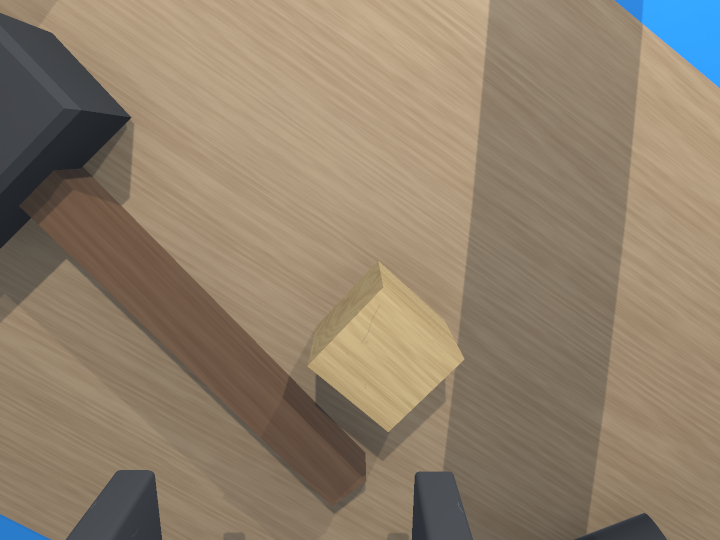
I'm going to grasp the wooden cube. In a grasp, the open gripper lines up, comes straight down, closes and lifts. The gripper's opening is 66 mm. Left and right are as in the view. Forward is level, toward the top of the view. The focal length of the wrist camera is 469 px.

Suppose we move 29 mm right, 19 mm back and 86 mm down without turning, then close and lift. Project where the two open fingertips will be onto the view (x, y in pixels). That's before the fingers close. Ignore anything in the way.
(306, 398) and (452, 399)

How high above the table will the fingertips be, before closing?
26 mm

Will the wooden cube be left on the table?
Yes.

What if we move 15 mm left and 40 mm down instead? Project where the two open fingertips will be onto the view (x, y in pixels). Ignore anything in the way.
(163, 419) and (355, 419)

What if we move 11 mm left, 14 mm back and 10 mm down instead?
(142, 519) and (368, 519)

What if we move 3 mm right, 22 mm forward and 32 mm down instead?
(204, 371) and (412, 372)

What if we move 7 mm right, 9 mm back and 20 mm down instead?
(214, 481) and (427, 482)

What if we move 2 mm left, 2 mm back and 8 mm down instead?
(168, 487) and (402, 488)

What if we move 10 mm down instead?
(175, 477) and (408, 478)

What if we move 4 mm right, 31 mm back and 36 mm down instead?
(222, 501) and (408, 502)
